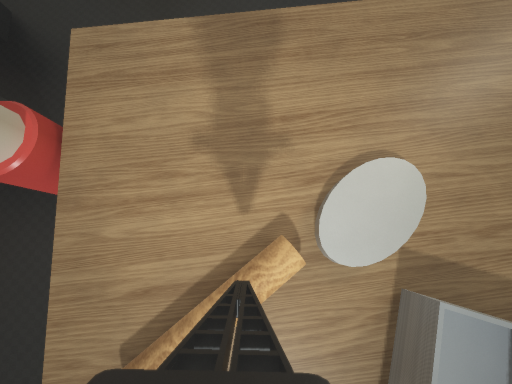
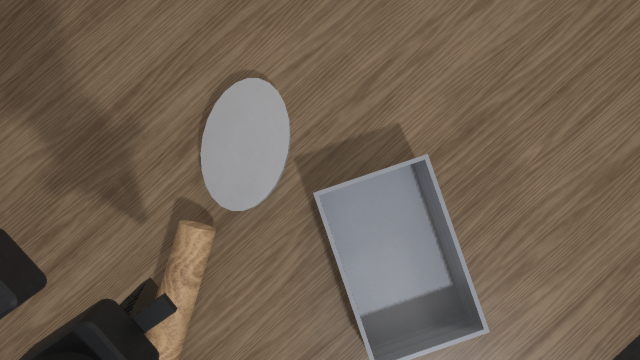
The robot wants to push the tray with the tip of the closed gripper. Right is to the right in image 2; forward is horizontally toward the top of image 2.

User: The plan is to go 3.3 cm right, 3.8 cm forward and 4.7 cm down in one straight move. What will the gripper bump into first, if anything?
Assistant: The rod
